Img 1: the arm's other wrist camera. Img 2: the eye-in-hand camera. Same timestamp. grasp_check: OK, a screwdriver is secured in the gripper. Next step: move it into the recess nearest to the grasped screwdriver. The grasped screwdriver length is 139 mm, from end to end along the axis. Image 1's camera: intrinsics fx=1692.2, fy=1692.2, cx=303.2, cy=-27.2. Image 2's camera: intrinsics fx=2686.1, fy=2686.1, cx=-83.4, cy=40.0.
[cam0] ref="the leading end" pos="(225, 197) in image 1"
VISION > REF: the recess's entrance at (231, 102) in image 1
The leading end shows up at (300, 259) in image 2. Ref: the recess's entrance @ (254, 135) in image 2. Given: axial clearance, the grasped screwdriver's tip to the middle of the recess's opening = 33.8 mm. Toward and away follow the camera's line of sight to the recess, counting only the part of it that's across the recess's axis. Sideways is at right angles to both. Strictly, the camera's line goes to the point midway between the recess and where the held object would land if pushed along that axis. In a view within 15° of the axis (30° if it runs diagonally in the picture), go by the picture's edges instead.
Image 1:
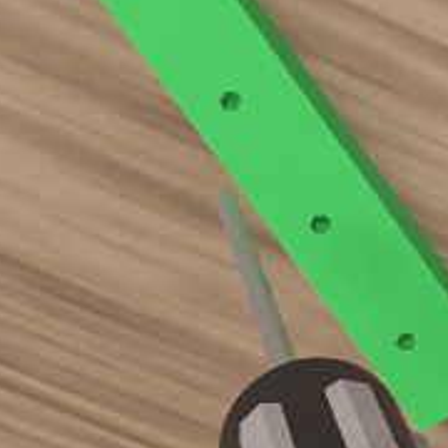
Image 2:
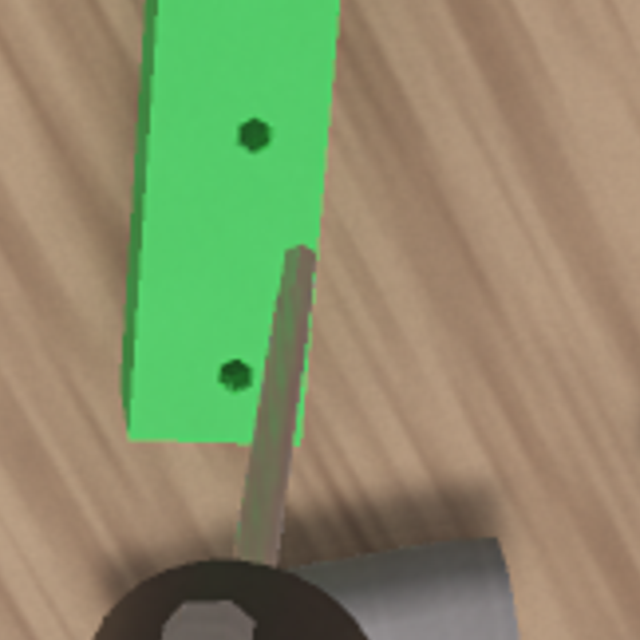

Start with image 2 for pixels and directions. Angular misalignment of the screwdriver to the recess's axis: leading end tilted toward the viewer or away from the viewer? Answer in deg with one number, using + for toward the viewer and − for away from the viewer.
-5
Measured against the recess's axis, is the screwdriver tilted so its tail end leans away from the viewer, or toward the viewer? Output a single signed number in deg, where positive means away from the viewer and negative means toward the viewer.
-5
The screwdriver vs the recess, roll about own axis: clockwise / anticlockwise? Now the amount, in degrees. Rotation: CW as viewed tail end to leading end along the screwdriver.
Can't tell exactly from this view: probably between 21° clockwise and 10° anticlockwise. I'd look again from closer, or from another side.
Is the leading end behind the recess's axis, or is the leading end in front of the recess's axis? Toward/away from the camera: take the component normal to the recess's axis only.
In front
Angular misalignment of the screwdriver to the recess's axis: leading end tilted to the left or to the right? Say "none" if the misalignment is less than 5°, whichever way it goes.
Right
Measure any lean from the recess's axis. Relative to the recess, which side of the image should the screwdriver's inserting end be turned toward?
Left
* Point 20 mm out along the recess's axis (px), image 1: (225, 153)
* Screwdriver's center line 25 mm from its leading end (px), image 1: (248, 263)
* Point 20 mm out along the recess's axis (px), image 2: (281, 209)
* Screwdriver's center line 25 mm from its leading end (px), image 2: (282, 376)
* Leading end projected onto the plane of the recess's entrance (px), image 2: (253, 127)
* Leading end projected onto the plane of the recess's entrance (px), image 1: (234, 105)
